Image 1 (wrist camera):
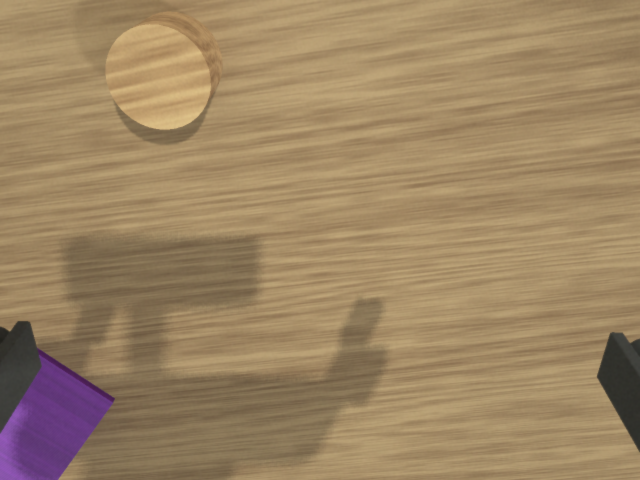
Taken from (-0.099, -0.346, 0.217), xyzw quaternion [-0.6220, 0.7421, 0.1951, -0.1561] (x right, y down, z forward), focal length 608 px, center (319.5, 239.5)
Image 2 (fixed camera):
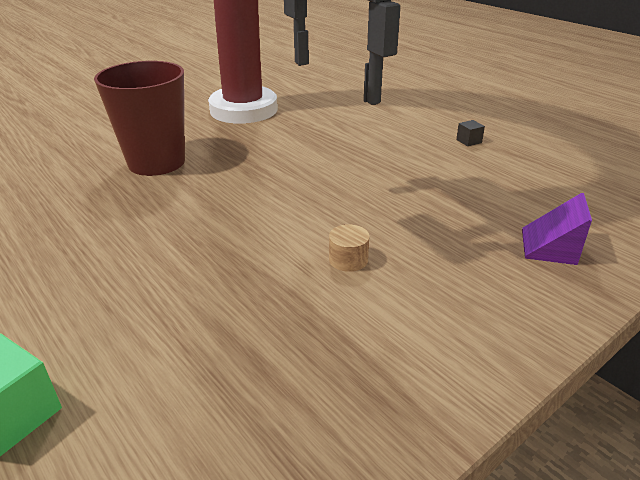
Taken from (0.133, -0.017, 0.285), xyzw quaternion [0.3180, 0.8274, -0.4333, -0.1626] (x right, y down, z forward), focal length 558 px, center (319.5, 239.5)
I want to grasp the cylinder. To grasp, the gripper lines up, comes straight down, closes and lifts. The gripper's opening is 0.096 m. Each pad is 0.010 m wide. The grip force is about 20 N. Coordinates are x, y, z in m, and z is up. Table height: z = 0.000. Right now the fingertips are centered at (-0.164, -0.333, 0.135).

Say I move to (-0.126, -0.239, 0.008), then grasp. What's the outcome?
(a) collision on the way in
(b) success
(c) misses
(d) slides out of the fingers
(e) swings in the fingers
a
